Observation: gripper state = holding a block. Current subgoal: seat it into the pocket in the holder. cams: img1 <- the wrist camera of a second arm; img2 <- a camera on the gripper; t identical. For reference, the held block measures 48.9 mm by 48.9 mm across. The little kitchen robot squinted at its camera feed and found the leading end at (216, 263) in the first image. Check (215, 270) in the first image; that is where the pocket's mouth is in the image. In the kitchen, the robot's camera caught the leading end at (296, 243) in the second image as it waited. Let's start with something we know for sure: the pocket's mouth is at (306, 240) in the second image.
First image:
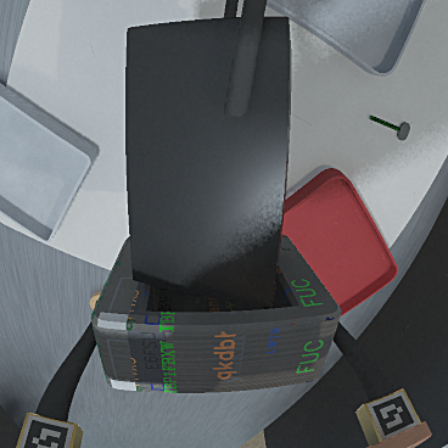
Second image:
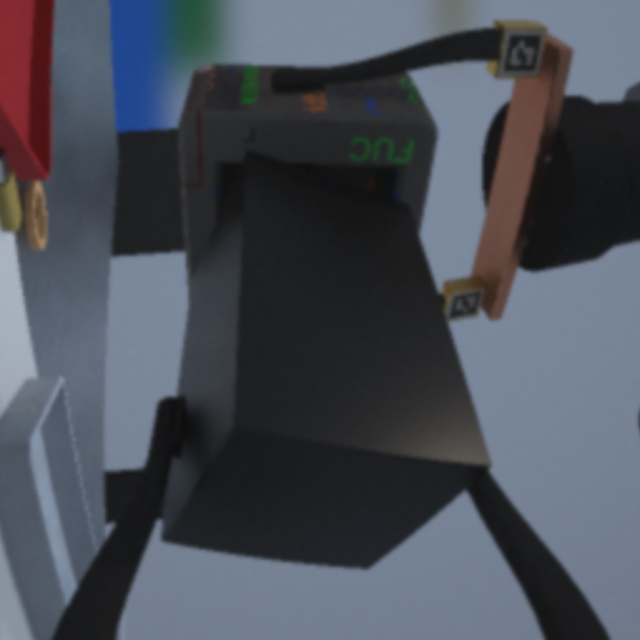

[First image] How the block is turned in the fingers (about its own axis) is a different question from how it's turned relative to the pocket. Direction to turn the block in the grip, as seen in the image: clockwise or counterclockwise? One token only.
counterclockwise
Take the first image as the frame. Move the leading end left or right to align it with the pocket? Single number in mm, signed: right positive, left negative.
-0.2
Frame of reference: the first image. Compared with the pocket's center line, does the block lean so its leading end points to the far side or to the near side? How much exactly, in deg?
0 degrees
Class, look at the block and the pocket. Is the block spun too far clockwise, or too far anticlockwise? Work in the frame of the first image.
clockwise
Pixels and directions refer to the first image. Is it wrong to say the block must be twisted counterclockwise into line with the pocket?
No
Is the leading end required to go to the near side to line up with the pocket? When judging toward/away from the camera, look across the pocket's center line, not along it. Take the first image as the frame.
yes
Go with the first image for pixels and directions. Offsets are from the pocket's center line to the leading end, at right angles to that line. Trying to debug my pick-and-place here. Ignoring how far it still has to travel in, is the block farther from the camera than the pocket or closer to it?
Farther
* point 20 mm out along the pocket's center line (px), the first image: (217, 225)
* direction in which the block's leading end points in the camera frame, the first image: [-0.02, 0.99, 0.16]
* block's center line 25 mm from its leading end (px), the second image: (300, 301)
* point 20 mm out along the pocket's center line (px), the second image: (309, 285)
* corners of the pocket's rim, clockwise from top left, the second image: (220, 166), (399, 170), (378, 301), (224, 300)
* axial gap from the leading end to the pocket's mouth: 1.9 mm
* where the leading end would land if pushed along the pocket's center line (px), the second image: (296, 239)
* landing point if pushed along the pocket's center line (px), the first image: (216, 267)
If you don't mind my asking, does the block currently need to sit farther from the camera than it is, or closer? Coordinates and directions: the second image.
farther
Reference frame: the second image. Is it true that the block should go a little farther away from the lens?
Yes
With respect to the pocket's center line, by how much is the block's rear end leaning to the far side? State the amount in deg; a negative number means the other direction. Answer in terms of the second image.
0
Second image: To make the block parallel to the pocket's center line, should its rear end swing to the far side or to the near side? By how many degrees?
0 degrees
